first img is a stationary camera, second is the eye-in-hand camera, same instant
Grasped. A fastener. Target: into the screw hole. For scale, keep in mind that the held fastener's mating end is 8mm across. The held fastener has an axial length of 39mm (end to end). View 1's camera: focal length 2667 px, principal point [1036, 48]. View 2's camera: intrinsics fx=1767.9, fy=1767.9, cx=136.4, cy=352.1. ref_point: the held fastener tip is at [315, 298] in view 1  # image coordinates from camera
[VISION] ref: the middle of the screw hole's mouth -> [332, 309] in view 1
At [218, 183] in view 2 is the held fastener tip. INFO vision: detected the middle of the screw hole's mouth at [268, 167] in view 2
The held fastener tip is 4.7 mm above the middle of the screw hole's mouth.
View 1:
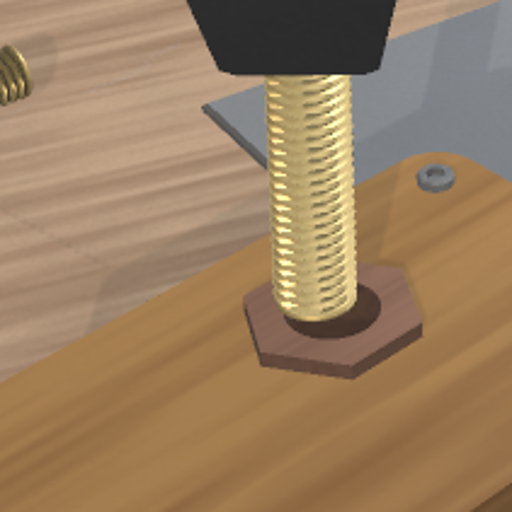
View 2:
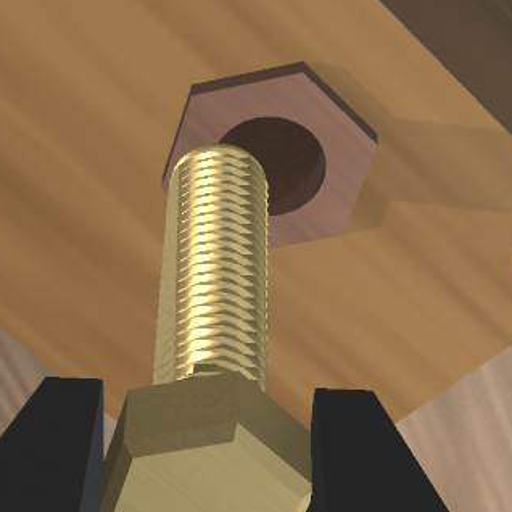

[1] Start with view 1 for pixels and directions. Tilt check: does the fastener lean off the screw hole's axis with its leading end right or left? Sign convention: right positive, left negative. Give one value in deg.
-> -1

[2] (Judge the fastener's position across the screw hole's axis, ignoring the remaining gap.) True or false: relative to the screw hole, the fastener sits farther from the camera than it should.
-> False

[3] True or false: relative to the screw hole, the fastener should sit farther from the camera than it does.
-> True
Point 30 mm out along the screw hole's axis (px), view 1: [319, 60]
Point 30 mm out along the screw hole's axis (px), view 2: [268, 392]
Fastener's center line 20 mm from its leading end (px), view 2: [211, 334]
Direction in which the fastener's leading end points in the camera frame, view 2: [0.06, -0.61, 0.79]
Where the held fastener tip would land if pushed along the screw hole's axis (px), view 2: [219, 153]
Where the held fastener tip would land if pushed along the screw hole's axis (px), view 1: [317, 335]

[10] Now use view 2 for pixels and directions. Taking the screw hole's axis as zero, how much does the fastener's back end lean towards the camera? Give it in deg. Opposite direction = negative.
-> -1

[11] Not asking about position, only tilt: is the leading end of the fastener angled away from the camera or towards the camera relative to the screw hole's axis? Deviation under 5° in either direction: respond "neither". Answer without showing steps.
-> neither
